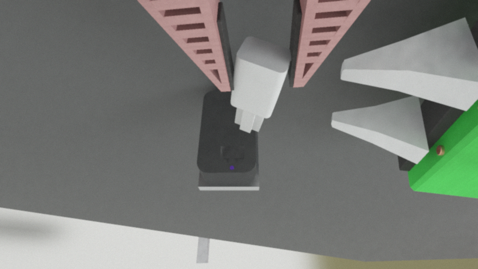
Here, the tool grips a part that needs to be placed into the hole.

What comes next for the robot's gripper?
Swing the part's tail end 8° to the left, pivoting on its tip. Roll it 21° anticlockwise, as seen from its tail end. Move the part 9.3 mm to the left and 5.6 mm nearer to the camera. Then push it straight in.
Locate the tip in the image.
(248,122)
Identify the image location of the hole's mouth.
(232,152)
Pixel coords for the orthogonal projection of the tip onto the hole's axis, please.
(229,134)
